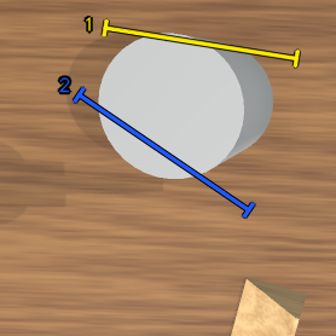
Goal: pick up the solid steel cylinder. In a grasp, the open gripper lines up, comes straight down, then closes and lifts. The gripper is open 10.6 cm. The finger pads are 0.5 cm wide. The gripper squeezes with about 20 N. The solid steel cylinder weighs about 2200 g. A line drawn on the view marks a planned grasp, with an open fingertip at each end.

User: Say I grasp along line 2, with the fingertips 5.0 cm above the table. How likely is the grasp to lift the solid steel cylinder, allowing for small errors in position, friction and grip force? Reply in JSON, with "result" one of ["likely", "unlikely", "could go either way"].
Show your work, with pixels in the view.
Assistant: Open fingertips: (79, 94) and (248, 210)
Way in: clear.
The fingers overlap it by 2.5 cm from their tips.
They meet a corner or a slope.
That's too steep for friction to hold.
Answer: {"result": "unlikely"}
